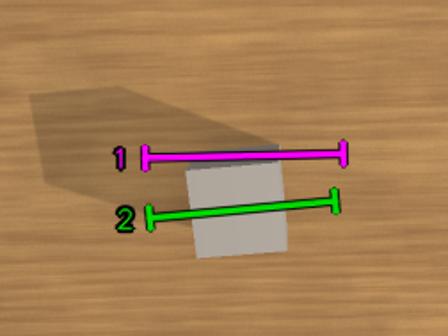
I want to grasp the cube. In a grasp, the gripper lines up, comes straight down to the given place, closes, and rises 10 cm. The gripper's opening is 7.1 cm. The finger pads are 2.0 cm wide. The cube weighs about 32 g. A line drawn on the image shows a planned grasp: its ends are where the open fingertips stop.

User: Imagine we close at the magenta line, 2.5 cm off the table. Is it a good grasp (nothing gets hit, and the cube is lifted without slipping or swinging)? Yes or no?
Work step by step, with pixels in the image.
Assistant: Open fingertips: [145, 158] and [343, 153]
Way in: clear.
The fingers overlap it by 0.7 cm from their tips.
Width at the pads: 3.2 cm
Once gripped, the pads press on it head-on.
Weight: about 32 g
Center of mass: [239, 199], 1.4 cm horizontally from the middle of where it's gripped
The pads can hold that.
Answer: Yes
